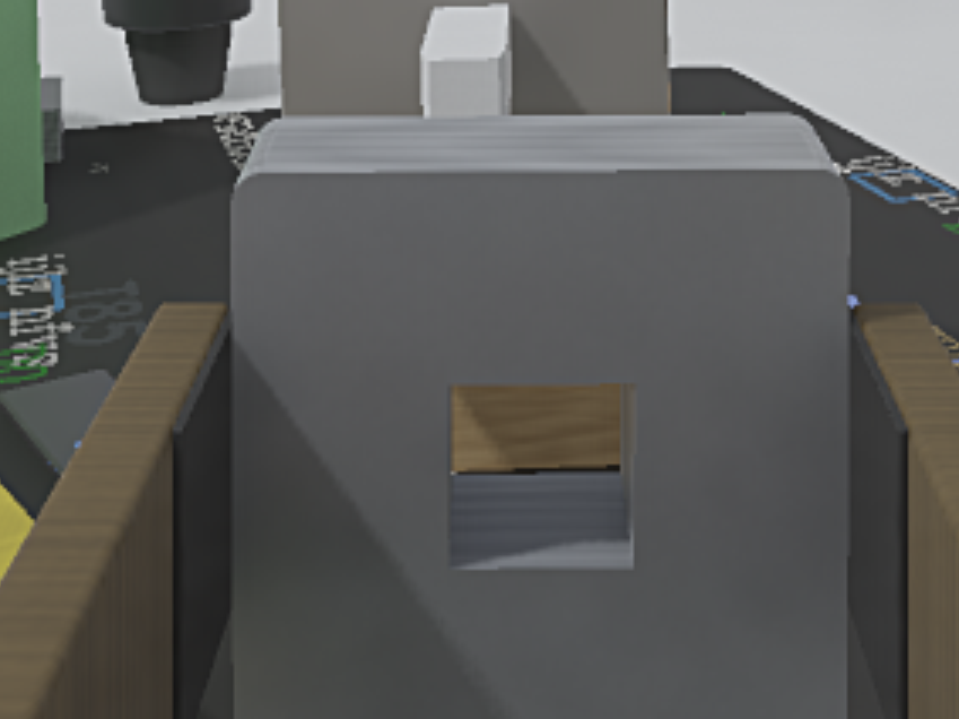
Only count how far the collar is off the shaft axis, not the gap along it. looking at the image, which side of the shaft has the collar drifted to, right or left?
right
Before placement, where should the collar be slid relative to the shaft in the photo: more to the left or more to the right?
It should be slid more to the left.
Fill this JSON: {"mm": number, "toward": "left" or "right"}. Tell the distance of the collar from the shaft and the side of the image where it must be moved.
{"mm": 8, "toward": "left"}
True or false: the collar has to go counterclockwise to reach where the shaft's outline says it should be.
True.
